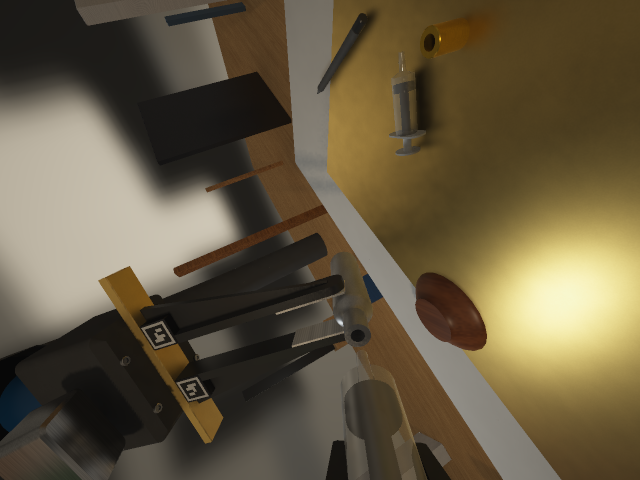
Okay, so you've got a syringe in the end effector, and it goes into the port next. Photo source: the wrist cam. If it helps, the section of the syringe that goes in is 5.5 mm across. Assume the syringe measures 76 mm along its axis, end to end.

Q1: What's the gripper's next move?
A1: It's lined up and straight, so guide it straight in.
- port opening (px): [357, 335]
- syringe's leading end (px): [361, 354]
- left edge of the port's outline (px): [350, 336]
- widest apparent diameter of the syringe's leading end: 11 px
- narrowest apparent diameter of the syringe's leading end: 10 px
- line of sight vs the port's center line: 36°
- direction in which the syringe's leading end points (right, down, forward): [0.02, -0.26, 0.97]
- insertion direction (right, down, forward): [0.02, -0.26, 0.97]
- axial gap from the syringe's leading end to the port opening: 11.9 mm
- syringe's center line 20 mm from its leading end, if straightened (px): [370, 398]
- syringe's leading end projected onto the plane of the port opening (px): [357, 335]
